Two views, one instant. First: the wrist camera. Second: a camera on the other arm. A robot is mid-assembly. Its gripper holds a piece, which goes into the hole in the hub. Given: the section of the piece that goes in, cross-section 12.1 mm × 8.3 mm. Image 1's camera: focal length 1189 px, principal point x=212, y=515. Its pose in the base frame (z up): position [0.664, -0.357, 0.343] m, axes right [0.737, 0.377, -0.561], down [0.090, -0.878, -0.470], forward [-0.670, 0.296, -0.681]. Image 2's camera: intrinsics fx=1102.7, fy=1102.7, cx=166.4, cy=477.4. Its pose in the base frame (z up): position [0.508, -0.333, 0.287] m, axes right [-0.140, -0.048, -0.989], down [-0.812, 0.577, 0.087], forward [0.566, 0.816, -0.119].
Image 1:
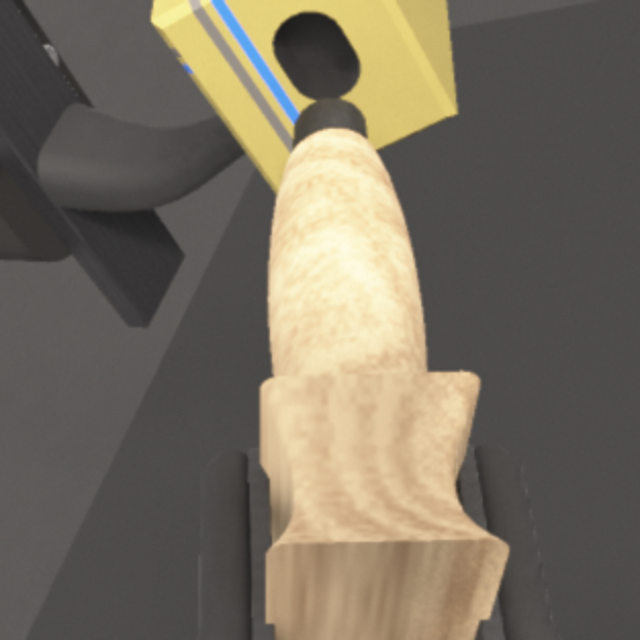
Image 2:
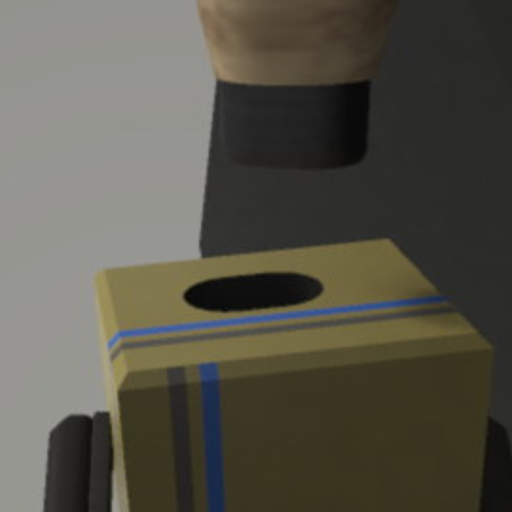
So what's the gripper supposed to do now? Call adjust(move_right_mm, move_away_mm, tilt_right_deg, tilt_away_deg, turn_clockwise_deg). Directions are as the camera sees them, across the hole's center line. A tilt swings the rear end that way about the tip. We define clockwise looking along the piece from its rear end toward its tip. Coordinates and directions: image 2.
adjust(-3.6, -0.4, -1, -3, -31)
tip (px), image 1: x=328, y=141
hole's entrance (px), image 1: x=316, y=57
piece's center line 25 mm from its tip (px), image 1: x=342, y=295
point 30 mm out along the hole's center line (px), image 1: x=314, y=228
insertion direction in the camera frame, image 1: [0.06, -0.81, 0.58]
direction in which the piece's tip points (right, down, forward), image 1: [0.00, -0.81, 0.58]
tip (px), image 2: x=293, y=158
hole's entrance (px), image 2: x=253, y=291
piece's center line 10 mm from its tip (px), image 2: x=295, y=27
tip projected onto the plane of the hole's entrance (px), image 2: x=294, y=288
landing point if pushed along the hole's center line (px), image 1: x=329, y=81

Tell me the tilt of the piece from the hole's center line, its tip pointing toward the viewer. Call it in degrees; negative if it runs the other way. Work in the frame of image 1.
0

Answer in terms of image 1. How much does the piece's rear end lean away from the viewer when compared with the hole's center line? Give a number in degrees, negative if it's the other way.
0
